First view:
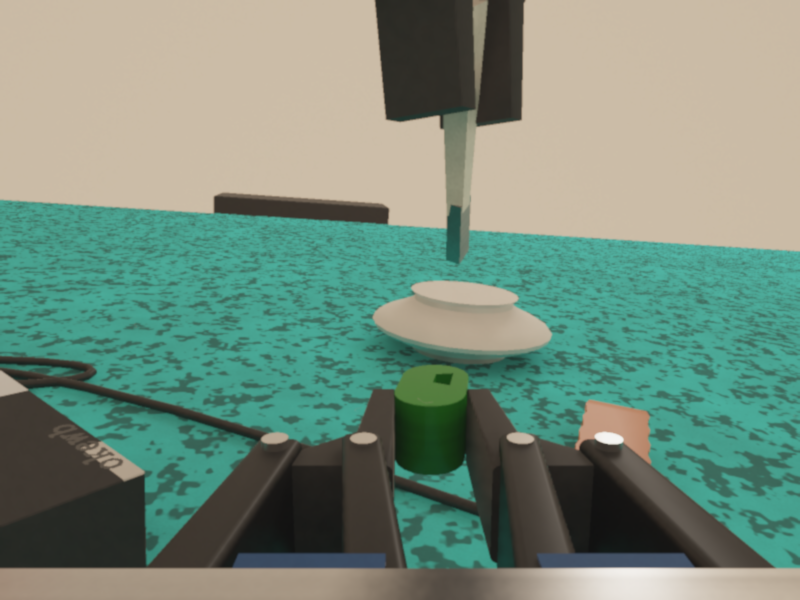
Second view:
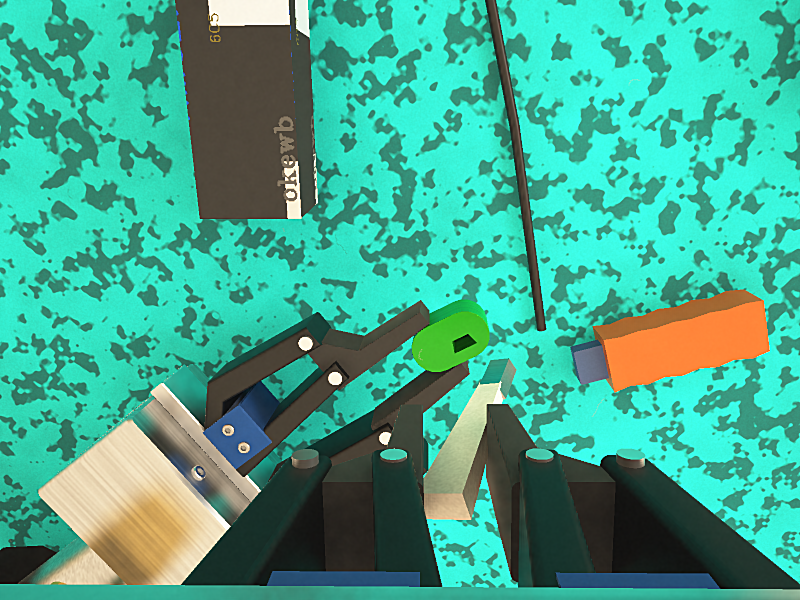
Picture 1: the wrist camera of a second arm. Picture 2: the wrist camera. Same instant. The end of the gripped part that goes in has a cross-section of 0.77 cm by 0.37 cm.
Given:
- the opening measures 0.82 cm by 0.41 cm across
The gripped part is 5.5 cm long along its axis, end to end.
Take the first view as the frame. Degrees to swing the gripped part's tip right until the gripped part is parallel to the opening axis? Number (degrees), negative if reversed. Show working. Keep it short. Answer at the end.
Tip at (456, 256)
30 mm back along its center line: (460, 133)
If it were straight, that would be at (458, 127)
The difference has a component of 1.3 px right
At about 4.52 px/mm, that's 1.3 / 4.52 = 0.3 mm
Its tail end leans asin(0.3 / 30) = 1° that way, so its tip points left
Answer: +1
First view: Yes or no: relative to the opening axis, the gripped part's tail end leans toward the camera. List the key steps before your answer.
If it were straight, the gripped part would be seen about 81° from end-on
It's seen about 61° from end-on
Its tail end leans 81 - 61 = 20° toward the camera, so its tip points away from the camera
Answer: Yes
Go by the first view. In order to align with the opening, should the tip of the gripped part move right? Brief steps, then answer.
Tip at (456, 256), opening at (443, 378)
Gap along the axis ≈ 27.6 mm
Pushed straight in, it lands at (455, 364)
Its miss has a component of 11.9 px right
Scale that way ≈ 4.11 px/mm
Offset = 11.9 / 4.11 = 2.9 mm
Answer: No
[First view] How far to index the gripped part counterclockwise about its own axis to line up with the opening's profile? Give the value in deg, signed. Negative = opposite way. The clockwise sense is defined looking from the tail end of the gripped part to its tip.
+12
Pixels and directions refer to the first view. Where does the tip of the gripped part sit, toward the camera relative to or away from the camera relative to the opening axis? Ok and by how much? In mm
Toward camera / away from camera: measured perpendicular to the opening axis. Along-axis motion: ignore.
Away, 10.0 mm
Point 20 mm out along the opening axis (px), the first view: (443, 295)
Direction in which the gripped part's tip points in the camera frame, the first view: [0.03, 0.84, 0.54]
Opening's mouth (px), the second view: (462, 343)
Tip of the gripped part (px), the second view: (501, 364)
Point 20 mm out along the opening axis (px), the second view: (464, 364)
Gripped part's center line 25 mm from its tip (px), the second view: (479, 417)
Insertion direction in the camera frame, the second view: [0.08, -0.24, 0.97]
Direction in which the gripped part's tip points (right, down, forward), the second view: [0.35, -0.41, 0.84]
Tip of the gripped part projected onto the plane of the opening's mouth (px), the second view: (494, 334)
